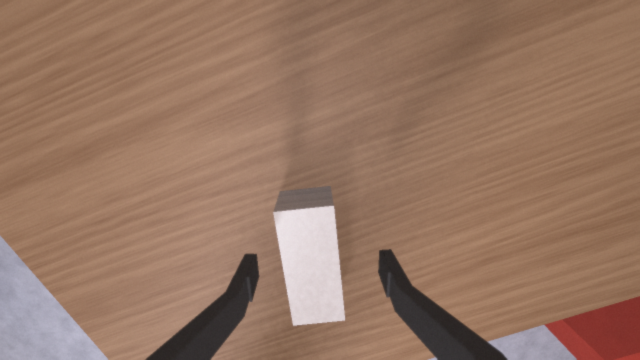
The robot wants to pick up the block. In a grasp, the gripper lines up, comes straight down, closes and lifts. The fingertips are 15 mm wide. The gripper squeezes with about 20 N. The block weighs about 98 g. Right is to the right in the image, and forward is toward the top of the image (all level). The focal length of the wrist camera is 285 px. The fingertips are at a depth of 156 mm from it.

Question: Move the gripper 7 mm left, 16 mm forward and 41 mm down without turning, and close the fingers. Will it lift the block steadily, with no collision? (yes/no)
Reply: yes
